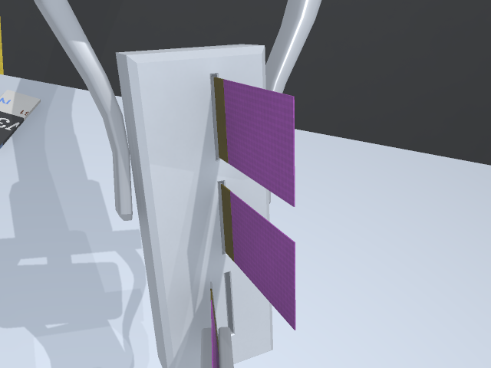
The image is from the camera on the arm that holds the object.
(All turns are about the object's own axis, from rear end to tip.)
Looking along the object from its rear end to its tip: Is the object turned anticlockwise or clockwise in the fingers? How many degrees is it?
Anticlockwise, 4°

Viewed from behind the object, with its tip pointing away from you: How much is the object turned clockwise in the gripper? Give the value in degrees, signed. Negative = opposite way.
-4
